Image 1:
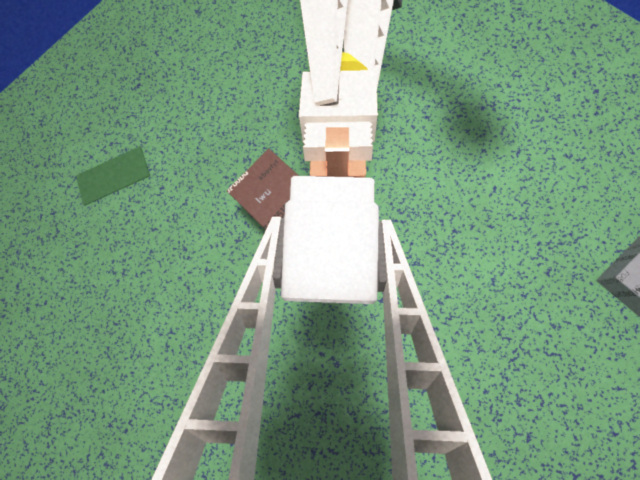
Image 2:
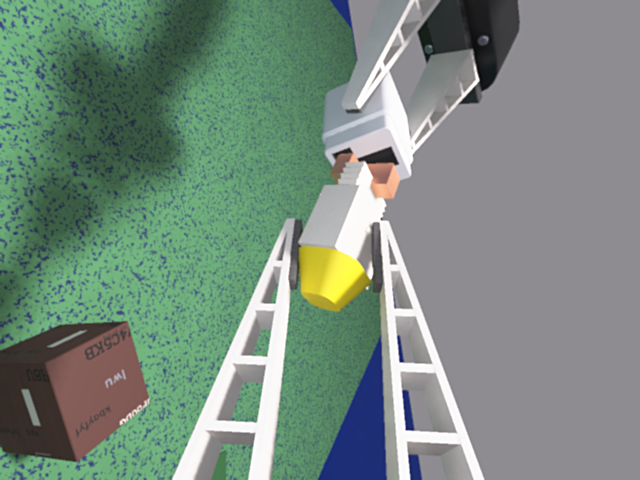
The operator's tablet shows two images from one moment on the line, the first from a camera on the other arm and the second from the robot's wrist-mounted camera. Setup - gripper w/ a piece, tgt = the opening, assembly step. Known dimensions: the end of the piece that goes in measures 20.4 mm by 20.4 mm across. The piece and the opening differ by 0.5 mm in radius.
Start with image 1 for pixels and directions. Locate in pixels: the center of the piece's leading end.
(337, 169)
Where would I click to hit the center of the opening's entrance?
(332, 188)
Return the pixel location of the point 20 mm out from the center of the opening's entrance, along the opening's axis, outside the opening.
(333, 134)
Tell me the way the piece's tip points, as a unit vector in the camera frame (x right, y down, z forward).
[-0.04, 0.89, -0.46]
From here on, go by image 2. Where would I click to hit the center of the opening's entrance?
(368, 164)
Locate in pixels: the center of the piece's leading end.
(372, 171)
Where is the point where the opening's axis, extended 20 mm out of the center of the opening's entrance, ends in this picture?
(369, 201)
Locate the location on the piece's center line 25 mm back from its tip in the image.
(351, 224)
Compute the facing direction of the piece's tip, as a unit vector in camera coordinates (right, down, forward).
[0.36, -0.83, 0.42]
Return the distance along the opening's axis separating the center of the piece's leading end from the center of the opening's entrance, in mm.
6.3
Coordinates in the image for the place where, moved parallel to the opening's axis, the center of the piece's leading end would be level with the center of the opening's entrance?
(371, 160)
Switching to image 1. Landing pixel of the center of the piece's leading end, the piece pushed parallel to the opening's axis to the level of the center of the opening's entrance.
(337, 186)
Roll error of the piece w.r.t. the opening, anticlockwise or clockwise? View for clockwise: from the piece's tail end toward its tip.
clockwise
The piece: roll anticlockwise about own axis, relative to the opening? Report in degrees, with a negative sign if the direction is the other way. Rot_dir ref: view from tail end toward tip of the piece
-3
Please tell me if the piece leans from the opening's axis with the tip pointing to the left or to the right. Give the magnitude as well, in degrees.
0°
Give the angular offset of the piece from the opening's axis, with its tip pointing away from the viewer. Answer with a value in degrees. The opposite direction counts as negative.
-20
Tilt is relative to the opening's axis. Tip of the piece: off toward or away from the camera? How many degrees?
Toward, 20°
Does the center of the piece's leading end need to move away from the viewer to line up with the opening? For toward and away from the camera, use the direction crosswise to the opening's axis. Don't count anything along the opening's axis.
yes
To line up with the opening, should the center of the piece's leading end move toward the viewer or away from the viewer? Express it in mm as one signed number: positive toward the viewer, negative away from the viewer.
-2.1
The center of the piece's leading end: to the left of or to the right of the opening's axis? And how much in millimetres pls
1.7 mm right
